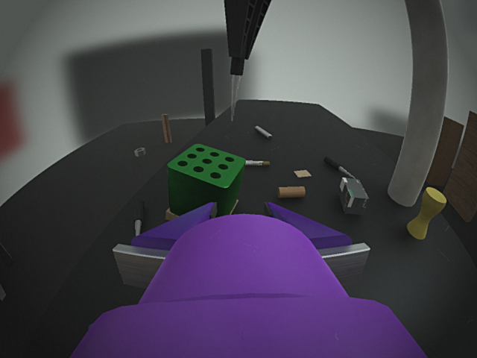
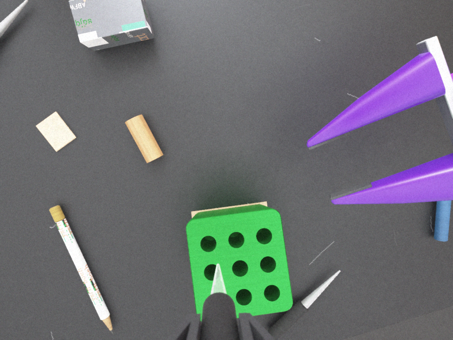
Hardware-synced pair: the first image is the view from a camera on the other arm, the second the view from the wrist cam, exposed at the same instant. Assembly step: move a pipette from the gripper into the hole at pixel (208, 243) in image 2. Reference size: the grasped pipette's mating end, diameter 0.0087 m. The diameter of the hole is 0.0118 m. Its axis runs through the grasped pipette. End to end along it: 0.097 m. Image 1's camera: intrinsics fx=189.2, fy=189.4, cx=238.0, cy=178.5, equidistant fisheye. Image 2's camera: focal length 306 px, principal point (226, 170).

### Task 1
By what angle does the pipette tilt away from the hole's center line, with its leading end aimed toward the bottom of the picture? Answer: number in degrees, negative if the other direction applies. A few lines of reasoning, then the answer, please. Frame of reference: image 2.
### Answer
Leading end at (218, 265)
50 mm back along its center line: (218, 307)
If it were straight, that would be at (217, 296)
The difference has a component of 11.2 px toward the bottom of the picture
At about 2.56 px/mm, that's 11.2 / 2.56 = 4.4 mm
Its back end leans asin(4.4 / 50) = 5° that way, so its leading end points toward the top of the picture
Answer: -5
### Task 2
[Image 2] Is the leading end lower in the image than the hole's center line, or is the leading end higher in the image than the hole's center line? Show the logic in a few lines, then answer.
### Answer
Leading end at (218, 265), hole at (208, 243)
Gap along the axis ≈ 50.4 mm
Pushed straight in, it lands at (218, 248)
Its miss has a component of 4.2 px toward the bottom of the picture
Scale that way ≈ 1.39 px/mm
Offset = 4.2 / 1.39 = 3.0 mm
Answer: lower
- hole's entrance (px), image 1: (229, 159)
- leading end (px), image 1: (231, 120)
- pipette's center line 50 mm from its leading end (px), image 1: (236, 75)
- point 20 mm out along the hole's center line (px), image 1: (232, 144)
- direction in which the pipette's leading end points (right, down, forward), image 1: [-0.10, 0.83, 0.55]
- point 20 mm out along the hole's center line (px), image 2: (207, 249)
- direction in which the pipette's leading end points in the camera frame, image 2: [-0.03, -0.03, 1.00]
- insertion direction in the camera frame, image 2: [-0.03, 0.06, 1.00]
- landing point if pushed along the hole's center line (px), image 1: (224, 160)
